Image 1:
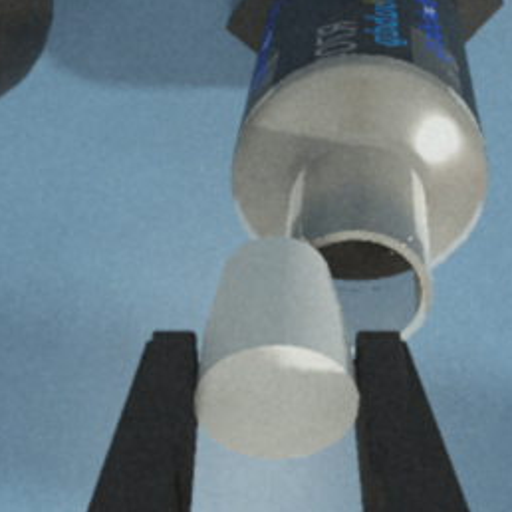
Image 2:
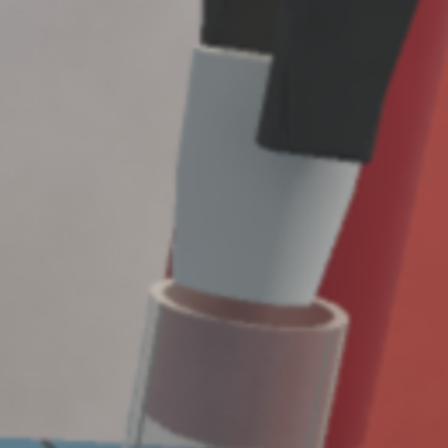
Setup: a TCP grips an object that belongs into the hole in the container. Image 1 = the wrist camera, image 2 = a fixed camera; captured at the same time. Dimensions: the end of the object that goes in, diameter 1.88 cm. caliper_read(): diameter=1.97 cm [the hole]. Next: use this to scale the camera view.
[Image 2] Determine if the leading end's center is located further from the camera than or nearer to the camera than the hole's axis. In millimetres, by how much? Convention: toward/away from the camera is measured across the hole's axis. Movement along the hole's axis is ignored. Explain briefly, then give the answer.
Image 2: leading end at (241, 290), hole at (248, 303)
Image 1: leading end at (275, 280), hole at (354, 296)
Let g be the gap along the axis, d the offset away from image 2's camera, and s the offset to the right in image 2
s ≈ -1.0 mm
In image 2 it looks 1.2 mm out along the axis: 0.98 g + 0.22 d = 1.2
In image 1 it looks -11.1 mm across the axis (right is positive): 0.93 d - 0.37 s = -11.1
Solving: g = 4.0 mm, d = -12.3 mm
=> Nearer, 12.3 mm
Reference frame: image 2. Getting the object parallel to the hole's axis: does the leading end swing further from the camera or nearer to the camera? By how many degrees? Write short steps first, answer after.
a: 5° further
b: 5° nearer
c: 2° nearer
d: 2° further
If it were straight, the object would be seen about 78° from end-on
It's seen about 83° from end-on
Its back end leans 83 - 78 = 5° further from the camera, so its leading end points nearer to the camera
=> a
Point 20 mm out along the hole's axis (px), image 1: (352, 388)
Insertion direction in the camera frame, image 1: [0.09, -0.66, 0.75]
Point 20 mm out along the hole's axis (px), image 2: (281, 125)
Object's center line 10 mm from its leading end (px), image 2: (260, 197)
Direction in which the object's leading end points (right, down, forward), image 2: [-0.14, 0.94, 0.32]
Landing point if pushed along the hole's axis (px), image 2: (234, 327)
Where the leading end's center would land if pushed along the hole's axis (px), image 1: (277, 264)
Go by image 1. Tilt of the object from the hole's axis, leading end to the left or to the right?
Left
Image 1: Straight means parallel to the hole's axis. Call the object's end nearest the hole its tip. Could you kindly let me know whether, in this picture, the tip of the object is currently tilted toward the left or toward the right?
The tip is tilted toward the left.
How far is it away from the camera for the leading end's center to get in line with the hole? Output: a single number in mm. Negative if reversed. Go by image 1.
4.6
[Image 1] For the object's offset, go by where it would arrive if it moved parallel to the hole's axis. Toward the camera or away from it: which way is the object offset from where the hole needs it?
Toward
